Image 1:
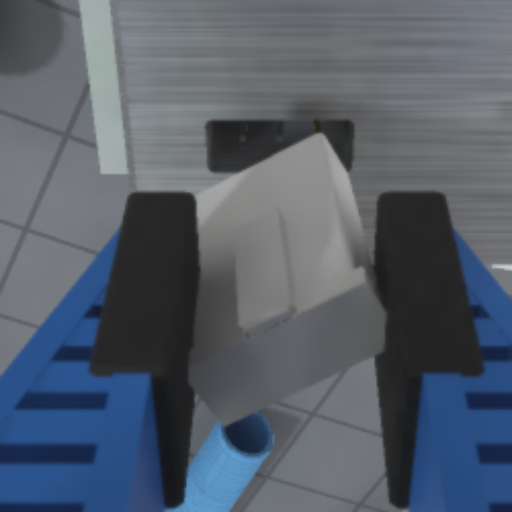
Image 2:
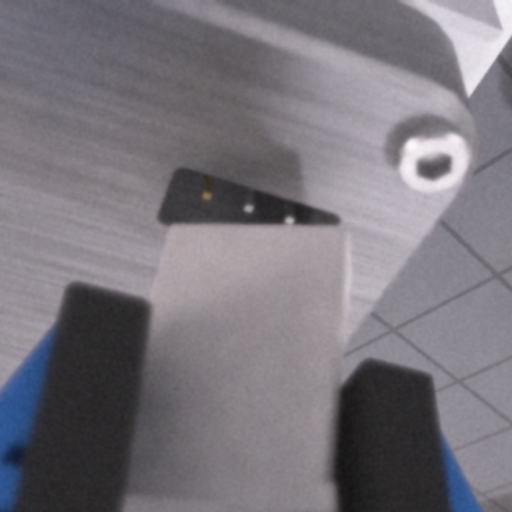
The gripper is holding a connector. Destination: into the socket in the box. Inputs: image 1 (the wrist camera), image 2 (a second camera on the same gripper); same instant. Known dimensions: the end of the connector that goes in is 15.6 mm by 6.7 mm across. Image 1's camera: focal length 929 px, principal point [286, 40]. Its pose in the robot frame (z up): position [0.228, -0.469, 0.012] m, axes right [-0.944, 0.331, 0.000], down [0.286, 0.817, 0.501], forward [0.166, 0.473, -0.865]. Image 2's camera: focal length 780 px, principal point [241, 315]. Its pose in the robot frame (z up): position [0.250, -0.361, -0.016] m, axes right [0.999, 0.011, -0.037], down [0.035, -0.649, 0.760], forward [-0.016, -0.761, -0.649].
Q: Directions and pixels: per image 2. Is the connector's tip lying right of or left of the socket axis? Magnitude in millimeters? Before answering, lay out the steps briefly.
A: Leading end at [261, 248], socket at [248, 219]
Gap along the axis ≈ 5.0 mm
Pushed straight in, it lands at [262, 211]
Its miss has a component of 14.3 px right
Scale that way ≈ 10.71 px/mm
Offset = 14.3 / 10.71 = 1.3 mm
Answer: right, 1.3 mm

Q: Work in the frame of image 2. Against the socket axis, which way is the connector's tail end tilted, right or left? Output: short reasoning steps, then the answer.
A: Leading end at [261, 248]
20 mm back along its center line: [224, 451]
If it were straight, that would be at [256, 444]
The difference has a component of 31.5 px left
At about 13.72 px/mm, that's 31.5 / 13.72 = 2.3 mm
Its tail end leans asin(2.3 / 20) = 7° that way, so its leading end points right
Answer: left

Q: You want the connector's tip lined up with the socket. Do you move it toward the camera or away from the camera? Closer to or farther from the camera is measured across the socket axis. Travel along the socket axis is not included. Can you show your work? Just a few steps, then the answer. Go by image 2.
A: Image 2: leading end at [261, 248], socket at [248, 219]
Image 1: leading end at [271, 185], socket at [279, 146]
Let g be the gap along the axis, d the offset away from image 2's camera, and s the offset to the right in image 2
s ≈ 1.3 mm
In image 2 it looks 2.5 mm out along the axis: 0.68 g + 0.74 d - 0.01 s = 2.5
In image 1 it looks 4.1 mm out along the axis: 0.6 g - 0.76 d + 0.27 s = 4.1
Solving: g = 4.9 mm, d = -1.1 mm
Answer: away

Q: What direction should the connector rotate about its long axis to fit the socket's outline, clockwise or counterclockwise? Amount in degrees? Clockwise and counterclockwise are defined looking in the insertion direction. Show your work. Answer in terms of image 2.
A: Across its leading end, its midline runs from [177, 247] to [350, 250]
Matched to the socket, that would run from [178, 219] to [341, 277]
So it's rolled about 28° counterclockwise
Answer: clockwise, 28°

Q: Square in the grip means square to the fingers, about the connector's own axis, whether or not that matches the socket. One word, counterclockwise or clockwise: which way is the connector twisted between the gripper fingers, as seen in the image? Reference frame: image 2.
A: counterclockwise

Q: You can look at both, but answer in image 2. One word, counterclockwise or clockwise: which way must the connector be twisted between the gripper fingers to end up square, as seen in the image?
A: clockwise

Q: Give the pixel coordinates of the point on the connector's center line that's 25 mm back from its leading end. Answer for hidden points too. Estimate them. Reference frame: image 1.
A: [292, 351]

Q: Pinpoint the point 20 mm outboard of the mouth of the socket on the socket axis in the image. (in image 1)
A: [278, 277]

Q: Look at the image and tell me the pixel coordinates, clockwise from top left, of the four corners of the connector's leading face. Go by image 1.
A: [191, 195], [321, 129], [349, 176], [223, 239]

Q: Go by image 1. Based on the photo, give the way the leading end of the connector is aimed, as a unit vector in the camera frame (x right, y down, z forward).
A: [-0.08, -0.40, 0.91]

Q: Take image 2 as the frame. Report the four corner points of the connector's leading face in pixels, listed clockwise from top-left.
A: [169, 221], [348, 223], [351, 275], [184, 271]

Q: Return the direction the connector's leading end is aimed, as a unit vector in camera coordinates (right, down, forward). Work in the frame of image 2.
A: [0.15, -0.80, 0.59]

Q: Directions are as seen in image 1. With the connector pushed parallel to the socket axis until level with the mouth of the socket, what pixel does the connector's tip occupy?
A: [271, 157]

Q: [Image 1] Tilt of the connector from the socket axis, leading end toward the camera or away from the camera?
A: away
